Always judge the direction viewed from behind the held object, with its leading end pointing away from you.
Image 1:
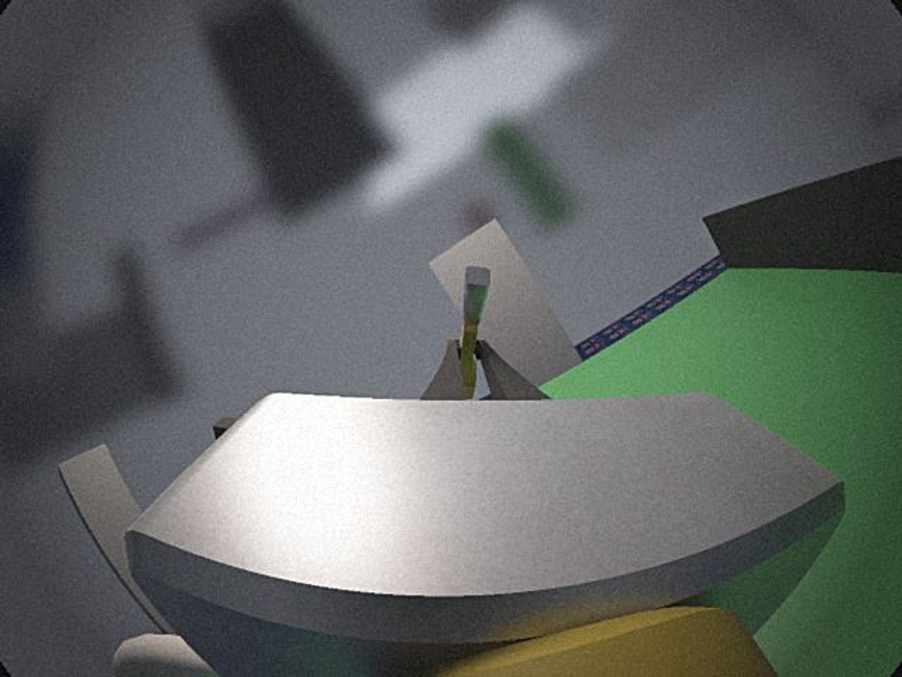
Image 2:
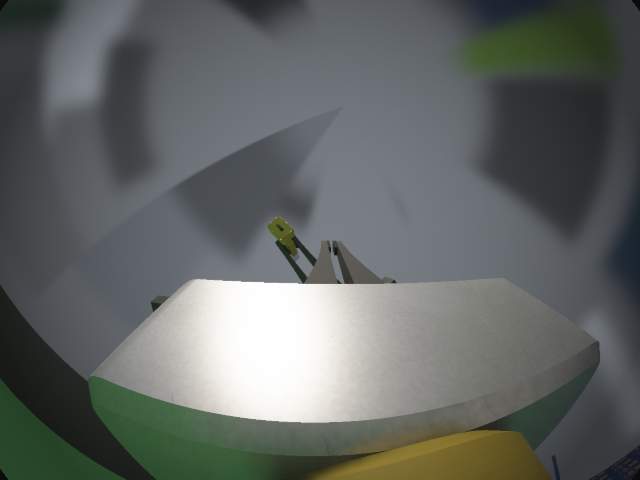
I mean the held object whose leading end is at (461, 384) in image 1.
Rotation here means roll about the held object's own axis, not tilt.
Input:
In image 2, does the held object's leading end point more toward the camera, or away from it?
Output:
toward
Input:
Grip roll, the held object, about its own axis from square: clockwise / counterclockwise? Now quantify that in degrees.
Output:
6° clockwise
